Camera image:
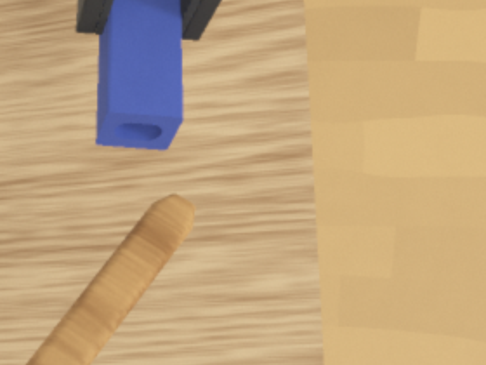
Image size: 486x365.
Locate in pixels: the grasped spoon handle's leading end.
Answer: (182, 202)
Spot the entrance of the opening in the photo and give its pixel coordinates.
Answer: (137, 131)
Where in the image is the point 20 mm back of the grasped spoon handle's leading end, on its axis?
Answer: (125, 276)
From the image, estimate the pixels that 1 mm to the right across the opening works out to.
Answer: 4.8
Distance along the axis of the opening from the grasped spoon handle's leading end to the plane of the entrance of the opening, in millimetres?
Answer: 24.8 mm
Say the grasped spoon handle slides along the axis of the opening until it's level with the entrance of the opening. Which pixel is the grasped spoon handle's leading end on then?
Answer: (180, 97)
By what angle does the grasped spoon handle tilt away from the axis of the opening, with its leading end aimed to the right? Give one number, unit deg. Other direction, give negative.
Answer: 30
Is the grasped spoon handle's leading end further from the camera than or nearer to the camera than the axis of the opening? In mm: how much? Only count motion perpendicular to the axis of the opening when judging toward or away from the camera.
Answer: 10.0 mm nearer
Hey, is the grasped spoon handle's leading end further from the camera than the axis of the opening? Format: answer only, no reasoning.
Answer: No
